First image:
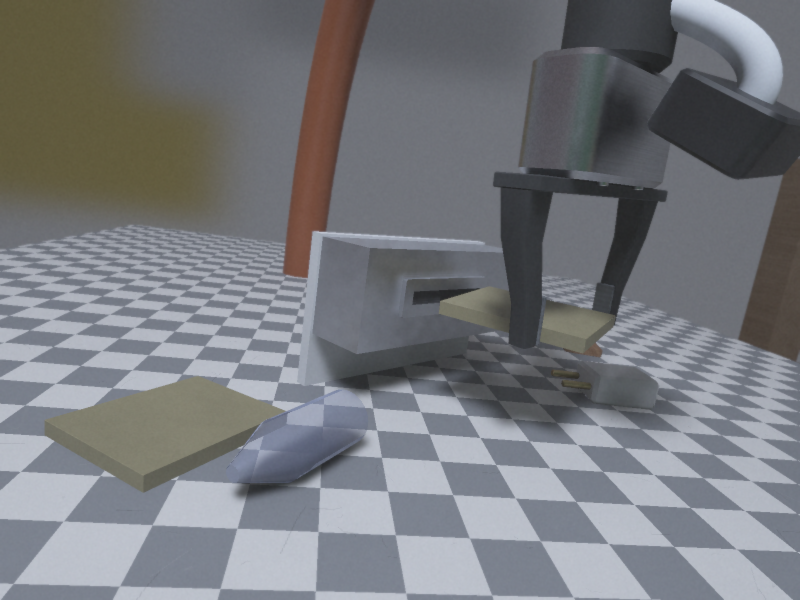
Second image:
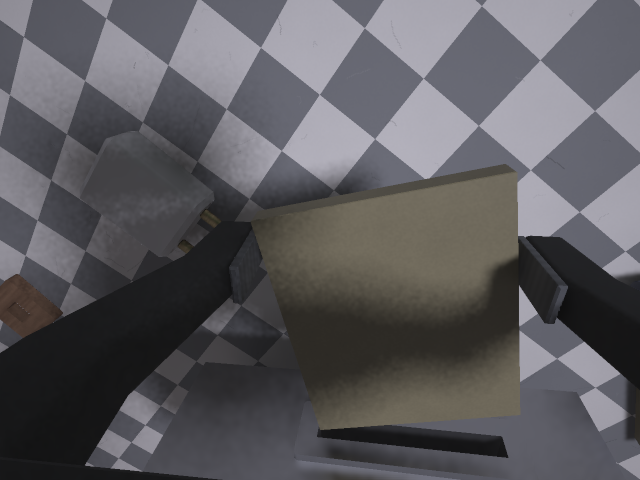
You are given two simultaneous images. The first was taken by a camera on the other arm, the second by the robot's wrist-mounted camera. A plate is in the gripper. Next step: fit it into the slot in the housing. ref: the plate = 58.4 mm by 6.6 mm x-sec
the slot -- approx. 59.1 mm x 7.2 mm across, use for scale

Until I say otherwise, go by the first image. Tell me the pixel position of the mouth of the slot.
(448, 295)
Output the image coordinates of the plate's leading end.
(465, 298)
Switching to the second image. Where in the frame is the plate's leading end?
(414, 413)
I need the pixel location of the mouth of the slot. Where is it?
(408, 436)
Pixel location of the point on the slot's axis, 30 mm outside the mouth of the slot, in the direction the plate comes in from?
(414, 368)
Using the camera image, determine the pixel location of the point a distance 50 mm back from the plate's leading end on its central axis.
(389, 275)
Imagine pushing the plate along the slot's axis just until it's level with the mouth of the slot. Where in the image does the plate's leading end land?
(411, 441)
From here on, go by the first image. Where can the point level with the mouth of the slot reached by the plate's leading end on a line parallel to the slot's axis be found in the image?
(447, 293)
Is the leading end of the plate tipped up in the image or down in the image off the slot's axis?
down
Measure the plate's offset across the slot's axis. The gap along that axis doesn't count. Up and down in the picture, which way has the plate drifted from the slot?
Up
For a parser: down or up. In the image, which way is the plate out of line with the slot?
up
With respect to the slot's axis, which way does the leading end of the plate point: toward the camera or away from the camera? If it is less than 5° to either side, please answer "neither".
toward
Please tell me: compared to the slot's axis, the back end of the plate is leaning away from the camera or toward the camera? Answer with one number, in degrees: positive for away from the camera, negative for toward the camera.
+10
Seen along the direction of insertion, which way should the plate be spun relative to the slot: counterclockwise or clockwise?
It should be spun clockwise.
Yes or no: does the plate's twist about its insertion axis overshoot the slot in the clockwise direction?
No
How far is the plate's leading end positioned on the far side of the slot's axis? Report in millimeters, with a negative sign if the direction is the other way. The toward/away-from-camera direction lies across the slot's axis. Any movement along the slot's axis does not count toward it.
-1
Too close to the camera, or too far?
Too close.
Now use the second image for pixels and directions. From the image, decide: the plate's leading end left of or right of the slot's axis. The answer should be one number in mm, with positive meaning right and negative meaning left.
+1
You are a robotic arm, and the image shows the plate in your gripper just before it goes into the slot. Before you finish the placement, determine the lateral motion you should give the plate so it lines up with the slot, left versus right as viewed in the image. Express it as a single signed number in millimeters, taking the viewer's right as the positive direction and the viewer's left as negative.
-1 mm
